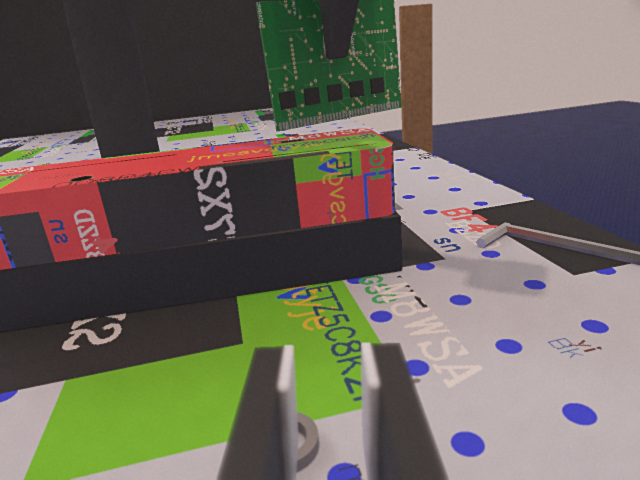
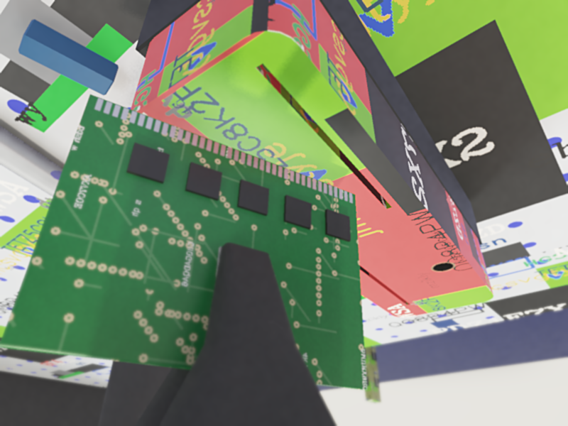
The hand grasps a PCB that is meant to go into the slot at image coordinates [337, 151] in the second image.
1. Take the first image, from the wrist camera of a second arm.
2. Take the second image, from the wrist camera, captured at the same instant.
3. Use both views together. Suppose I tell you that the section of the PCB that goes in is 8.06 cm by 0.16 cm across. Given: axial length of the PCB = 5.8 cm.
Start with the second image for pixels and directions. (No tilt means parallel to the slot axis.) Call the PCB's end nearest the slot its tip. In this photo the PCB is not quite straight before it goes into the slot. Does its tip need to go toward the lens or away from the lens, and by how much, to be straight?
Away from the lens, 3°
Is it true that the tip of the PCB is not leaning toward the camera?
No
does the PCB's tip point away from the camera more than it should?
no
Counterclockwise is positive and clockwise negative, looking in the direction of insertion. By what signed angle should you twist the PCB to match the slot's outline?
-23°
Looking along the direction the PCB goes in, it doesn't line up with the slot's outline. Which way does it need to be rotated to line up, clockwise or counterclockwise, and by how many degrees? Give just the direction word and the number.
clockwise 23
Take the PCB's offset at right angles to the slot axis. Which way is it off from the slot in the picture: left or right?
Left
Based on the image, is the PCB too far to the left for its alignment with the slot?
Yes
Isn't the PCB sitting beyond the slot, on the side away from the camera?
No
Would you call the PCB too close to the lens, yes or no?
Yes
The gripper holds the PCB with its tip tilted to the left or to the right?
The tip is tilted to the right.
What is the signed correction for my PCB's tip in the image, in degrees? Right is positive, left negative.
-2°
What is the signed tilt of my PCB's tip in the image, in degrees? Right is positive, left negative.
2°
